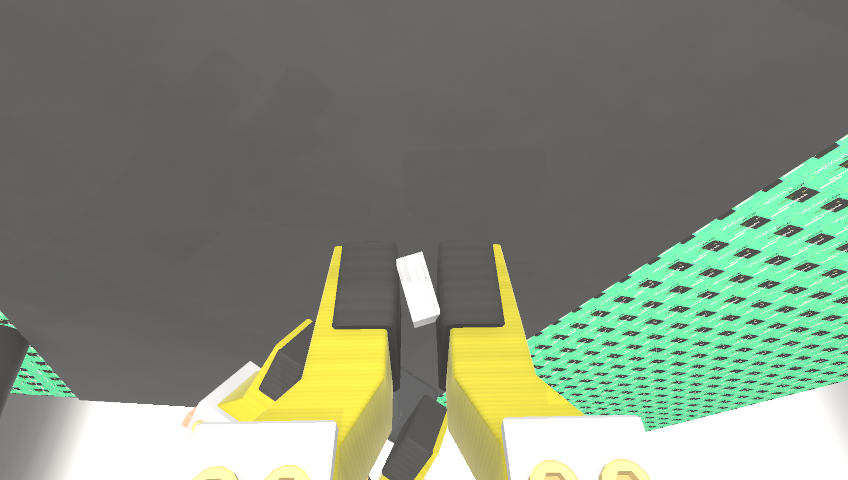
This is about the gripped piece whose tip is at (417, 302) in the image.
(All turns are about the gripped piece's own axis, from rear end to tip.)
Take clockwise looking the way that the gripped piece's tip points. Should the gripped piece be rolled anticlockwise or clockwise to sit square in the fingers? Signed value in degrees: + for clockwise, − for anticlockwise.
16
